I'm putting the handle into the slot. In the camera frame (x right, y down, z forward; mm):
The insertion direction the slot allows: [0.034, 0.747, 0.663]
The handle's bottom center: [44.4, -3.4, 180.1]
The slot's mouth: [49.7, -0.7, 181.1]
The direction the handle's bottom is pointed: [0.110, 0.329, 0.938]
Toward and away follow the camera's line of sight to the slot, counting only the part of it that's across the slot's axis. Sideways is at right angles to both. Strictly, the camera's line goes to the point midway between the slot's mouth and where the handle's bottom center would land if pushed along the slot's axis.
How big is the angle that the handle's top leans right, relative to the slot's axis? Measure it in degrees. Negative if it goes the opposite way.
3.9

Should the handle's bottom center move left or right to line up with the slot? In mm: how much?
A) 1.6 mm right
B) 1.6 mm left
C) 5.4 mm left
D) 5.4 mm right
D

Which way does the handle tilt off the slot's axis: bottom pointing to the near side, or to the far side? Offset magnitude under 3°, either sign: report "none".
Far side
